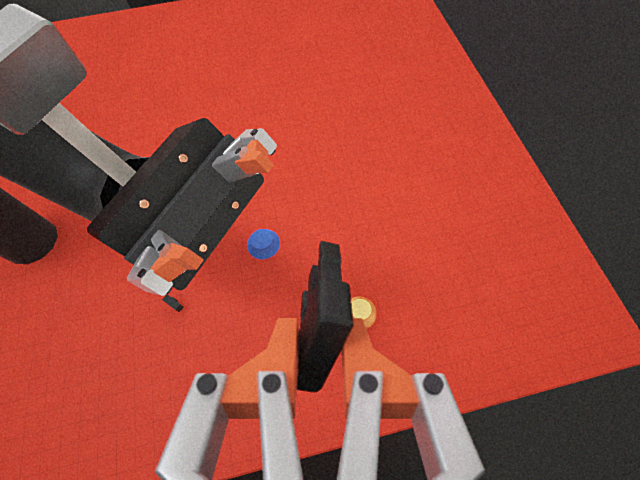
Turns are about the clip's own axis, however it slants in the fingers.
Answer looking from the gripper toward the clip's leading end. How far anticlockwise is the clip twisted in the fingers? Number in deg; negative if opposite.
-16

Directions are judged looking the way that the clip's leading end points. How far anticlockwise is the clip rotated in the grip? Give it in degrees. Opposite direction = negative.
-16

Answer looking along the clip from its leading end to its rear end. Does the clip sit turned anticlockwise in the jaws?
Yes
